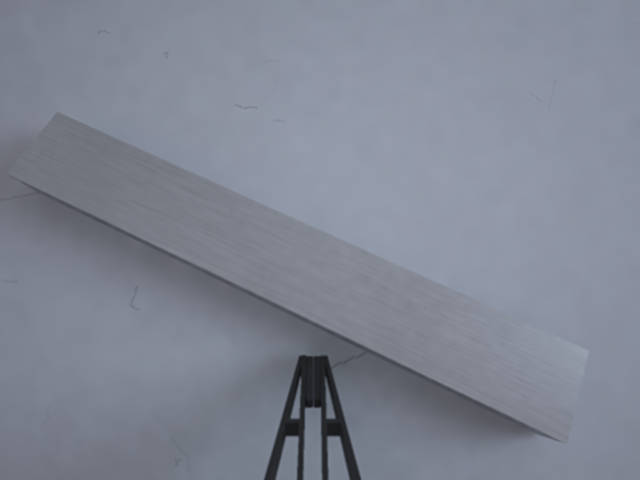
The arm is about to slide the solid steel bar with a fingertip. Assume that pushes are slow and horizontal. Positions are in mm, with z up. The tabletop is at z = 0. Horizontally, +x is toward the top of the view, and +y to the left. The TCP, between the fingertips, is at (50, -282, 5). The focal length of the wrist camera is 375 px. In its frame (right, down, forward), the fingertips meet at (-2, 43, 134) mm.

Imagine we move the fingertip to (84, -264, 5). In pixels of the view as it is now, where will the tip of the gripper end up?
(265, 267)

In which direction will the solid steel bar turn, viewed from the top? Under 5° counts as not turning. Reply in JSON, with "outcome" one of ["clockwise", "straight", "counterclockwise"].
{"outcome": "straight"}

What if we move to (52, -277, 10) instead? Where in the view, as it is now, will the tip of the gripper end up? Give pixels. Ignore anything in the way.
(298, 353)
